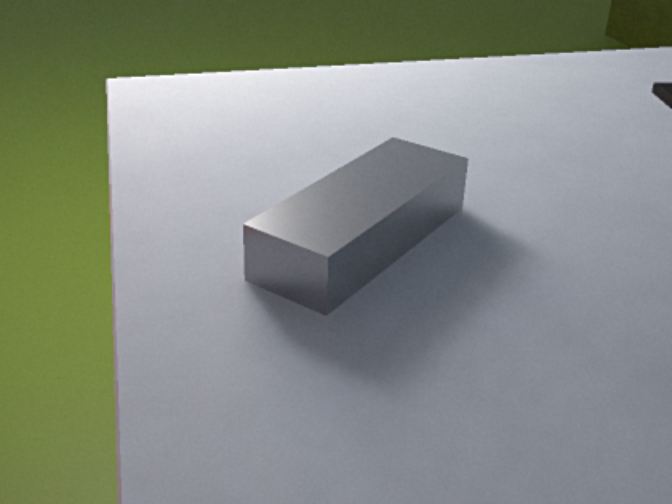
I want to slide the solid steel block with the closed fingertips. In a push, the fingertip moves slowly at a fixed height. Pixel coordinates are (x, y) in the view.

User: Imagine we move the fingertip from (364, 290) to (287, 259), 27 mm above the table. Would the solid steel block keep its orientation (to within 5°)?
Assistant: No
